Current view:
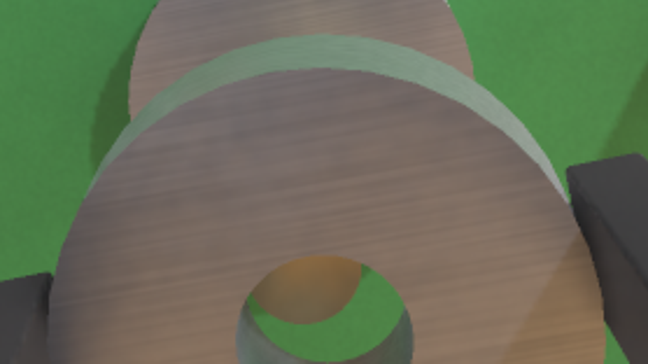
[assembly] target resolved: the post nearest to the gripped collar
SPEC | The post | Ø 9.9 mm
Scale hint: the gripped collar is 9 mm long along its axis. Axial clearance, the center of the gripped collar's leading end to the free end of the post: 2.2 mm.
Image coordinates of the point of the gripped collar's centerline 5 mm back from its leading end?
(325, 313)

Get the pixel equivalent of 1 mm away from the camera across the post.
11.7

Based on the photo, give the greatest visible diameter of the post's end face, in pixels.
117 px

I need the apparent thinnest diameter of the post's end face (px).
114 px

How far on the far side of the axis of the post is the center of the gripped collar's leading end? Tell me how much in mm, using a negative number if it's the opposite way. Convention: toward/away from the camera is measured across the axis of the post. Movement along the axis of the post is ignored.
1

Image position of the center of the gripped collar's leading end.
(326, 283)

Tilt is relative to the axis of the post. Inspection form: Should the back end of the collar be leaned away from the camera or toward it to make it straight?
The back end should be leaned 2° toward the camera.

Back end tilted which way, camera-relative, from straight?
Away from the camera.

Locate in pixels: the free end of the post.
(303, 266)

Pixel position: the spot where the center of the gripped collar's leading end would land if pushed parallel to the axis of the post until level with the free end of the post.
(325, 272)

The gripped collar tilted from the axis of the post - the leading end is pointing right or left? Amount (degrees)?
right, 2°

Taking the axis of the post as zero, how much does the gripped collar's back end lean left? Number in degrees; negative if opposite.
2

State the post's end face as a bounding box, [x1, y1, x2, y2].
[244, 209, 361, 324]
